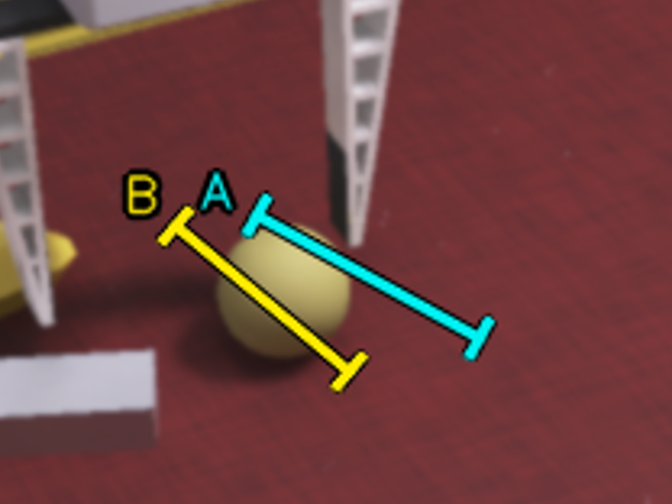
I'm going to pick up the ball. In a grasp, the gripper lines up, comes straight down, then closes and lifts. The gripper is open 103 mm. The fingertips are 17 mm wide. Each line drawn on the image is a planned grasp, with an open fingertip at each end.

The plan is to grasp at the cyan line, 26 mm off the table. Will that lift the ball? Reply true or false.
false
